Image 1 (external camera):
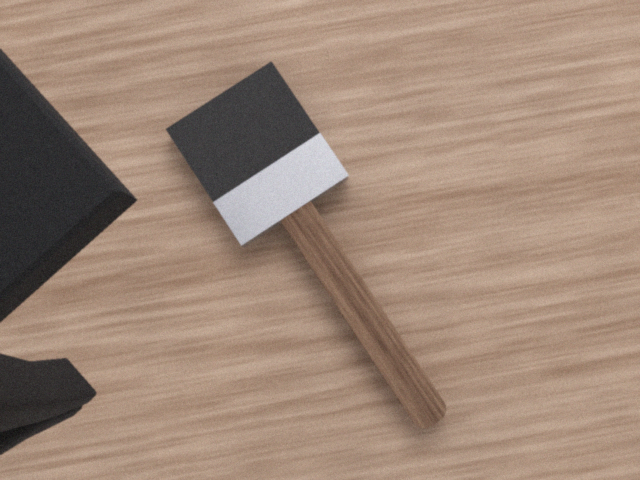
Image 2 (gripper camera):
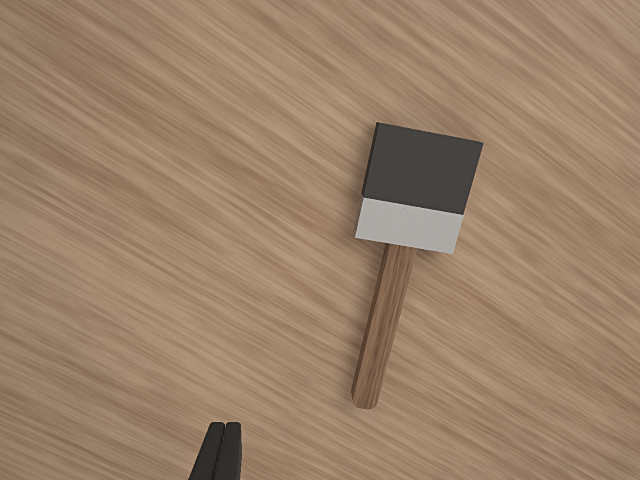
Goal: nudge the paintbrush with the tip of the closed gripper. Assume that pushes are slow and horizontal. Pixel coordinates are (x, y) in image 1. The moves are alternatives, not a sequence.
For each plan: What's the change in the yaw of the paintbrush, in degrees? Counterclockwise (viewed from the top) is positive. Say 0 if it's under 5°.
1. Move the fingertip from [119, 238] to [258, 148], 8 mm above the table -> -17
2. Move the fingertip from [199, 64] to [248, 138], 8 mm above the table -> 0
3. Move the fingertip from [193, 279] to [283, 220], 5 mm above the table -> 0
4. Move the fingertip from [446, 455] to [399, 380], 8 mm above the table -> 0
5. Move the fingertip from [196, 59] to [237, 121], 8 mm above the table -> 0
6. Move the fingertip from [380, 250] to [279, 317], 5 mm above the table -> -32
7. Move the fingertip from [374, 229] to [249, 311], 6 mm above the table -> -39
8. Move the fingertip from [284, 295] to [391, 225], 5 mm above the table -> 33
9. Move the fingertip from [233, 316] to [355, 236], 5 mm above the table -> 22
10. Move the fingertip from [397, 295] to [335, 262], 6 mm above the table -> -8
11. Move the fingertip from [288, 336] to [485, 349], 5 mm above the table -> 22
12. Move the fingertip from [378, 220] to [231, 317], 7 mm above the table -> -44
